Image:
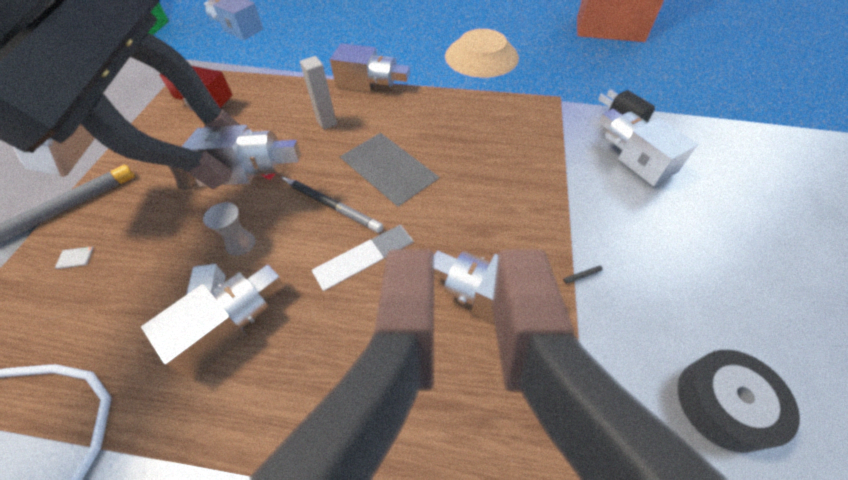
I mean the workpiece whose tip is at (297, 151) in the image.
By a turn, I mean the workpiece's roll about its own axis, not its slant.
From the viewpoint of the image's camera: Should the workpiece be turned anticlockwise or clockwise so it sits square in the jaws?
Anticlockwise
